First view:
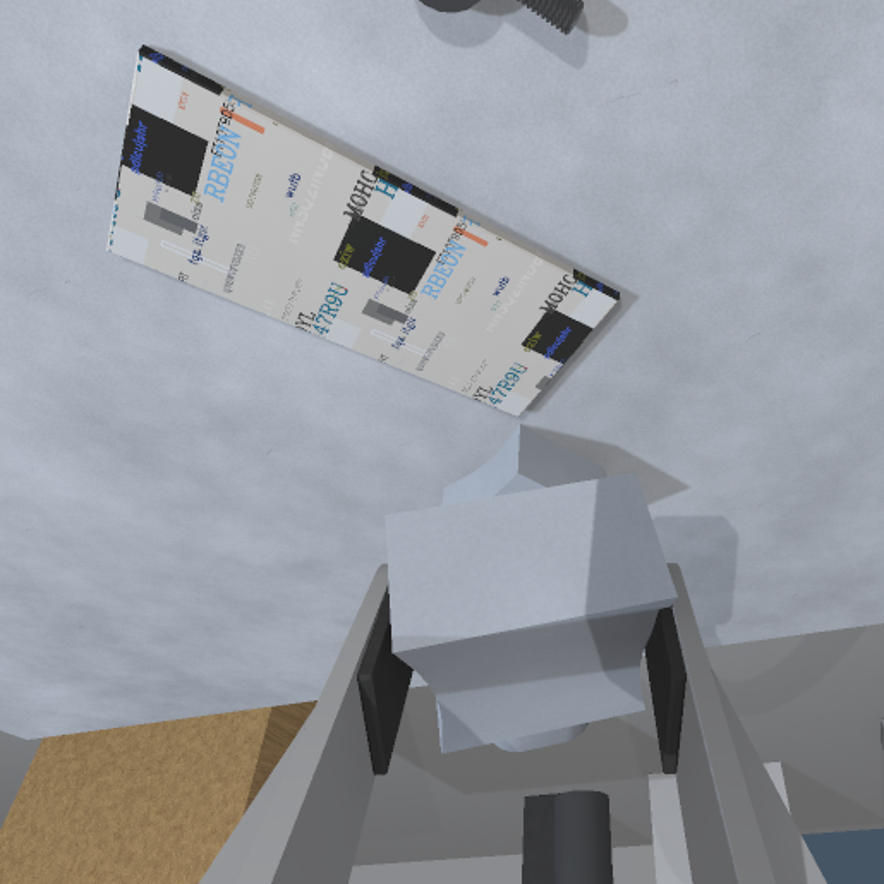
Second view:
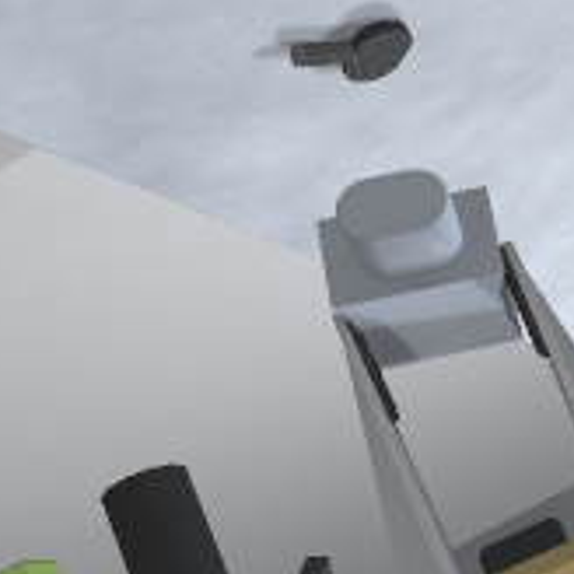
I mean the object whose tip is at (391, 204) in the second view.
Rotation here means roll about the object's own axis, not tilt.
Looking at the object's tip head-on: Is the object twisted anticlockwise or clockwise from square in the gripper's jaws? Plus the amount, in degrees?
12° clockwise
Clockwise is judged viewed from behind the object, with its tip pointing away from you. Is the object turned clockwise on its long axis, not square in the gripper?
No
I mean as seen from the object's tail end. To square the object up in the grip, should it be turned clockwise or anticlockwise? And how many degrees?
12° clockwise
